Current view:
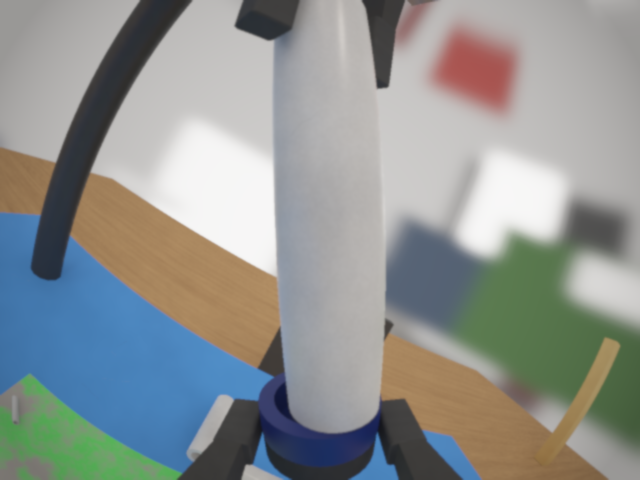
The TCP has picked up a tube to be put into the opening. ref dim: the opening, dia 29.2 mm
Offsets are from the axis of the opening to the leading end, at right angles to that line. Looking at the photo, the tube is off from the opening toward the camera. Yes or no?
Yes
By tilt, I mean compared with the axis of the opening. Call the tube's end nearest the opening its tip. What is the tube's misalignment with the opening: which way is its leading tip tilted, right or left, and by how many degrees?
Right, 2.0 degrees
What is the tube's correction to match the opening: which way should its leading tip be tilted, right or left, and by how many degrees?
Left, 2.0 degrees
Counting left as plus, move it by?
4.4 mm
